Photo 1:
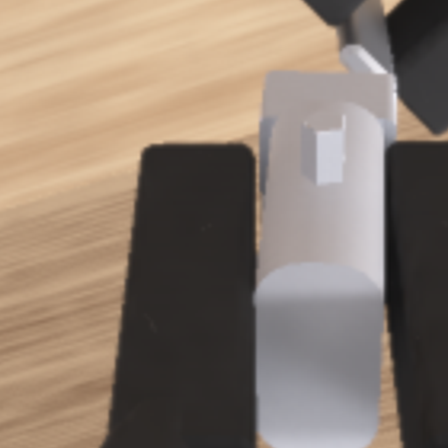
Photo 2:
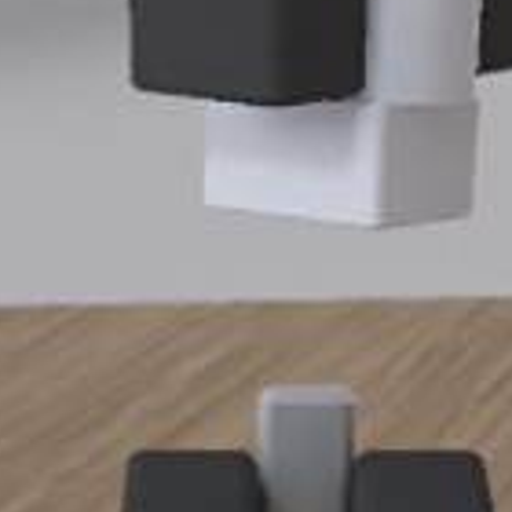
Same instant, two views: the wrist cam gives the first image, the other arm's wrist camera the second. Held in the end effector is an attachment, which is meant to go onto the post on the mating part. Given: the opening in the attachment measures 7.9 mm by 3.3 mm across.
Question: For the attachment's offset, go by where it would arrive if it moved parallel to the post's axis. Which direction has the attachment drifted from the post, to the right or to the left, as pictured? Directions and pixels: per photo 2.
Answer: It has drifted to the right.
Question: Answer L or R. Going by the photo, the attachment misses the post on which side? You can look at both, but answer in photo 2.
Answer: R
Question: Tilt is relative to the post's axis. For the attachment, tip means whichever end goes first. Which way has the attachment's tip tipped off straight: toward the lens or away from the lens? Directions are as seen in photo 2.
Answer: Toward the lens, by 4°.
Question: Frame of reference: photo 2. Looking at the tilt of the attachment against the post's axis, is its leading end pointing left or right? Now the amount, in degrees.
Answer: Left, 1 degree
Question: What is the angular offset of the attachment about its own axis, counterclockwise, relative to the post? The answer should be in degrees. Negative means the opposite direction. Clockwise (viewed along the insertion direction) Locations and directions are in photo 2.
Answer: -42
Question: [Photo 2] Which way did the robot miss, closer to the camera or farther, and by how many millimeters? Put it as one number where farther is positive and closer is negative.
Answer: +4 mm
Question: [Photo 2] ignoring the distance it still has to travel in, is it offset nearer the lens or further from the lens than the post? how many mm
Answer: further from the lens, 4 mm
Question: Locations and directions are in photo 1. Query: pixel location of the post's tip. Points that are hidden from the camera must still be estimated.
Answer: (368, 75)
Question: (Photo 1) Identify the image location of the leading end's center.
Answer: (328, 147)
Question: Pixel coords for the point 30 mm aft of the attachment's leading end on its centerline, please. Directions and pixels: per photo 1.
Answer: (318, 351)
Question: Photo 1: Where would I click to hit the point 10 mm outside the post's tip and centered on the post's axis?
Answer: (374, 124)
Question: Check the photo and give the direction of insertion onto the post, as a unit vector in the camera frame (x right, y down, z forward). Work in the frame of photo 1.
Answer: [-0.01, -0.59, 0.81]
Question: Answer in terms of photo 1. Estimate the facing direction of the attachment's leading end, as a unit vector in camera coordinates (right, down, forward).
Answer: [0.06, -0.61, 0.79]
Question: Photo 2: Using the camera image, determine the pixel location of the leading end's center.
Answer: (337, 212)
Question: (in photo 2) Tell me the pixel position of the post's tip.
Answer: (307, 388)
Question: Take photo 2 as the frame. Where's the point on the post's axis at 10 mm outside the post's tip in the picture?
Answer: (309, 256)
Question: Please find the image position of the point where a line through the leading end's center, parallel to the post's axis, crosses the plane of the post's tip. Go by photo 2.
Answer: (333, 373)
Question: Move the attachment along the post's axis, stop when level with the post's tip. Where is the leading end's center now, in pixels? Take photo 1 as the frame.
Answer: (324, 85)
